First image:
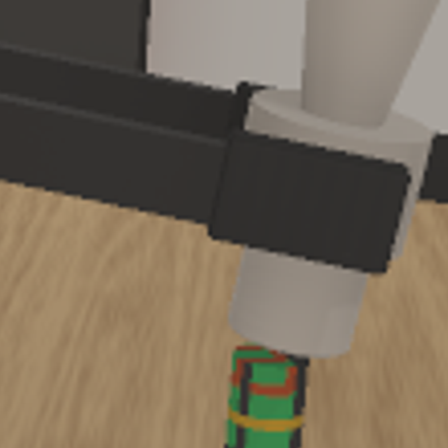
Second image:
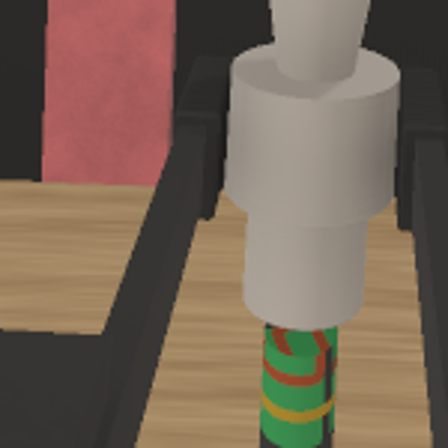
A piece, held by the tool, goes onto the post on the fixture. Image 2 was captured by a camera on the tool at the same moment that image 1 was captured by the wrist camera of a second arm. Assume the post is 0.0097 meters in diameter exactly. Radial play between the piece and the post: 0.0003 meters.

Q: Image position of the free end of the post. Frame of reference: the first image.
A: [271, 355]
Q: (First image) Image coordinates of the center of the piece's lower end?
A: [287, 334]
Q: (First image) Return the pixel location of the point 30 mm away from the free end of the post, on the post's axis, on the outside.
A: [292, 127]
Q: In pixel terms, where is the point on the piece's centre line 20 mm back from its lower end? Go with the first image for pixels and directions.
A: [324, 186]
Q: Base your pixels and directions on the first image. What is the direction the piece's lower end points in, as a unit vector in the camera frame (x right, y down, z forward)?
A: [-0.17, 0.93, 0.32]
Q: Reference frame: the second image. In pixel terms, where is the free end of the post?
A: [301, 330]
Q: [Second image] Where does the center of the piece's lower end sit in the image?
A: [303, 298]
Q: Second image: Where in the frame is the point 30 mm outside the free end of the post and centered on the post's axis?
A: [310, 105]
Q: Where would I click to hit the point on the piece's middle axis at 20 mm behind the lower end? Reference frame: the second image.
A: [311, 140]
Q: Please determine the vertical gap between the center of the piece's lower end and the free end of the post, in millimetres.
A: 3.0
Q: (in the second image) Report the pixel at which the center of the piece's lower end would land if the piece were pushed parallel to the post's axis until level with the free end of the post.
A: [302, 320]
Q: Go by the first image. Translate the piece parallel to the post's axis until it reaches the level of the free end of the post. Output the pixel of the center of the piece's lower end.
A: [285, 356]
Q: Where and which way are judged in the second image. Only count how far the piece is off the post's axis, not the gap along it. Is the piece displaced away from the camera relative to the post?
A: Yes
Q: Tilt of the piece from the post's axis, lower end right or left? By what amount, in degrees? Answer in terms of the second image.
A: 0.8 deg left
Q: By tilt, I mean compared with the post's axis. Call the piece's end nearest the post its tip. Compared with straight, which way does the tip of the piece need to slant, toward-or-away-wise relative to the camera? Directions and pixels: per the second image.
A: Away from the camera
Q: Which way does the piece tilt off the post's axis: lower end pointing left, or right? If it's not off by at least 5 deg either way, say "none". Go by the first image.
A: left
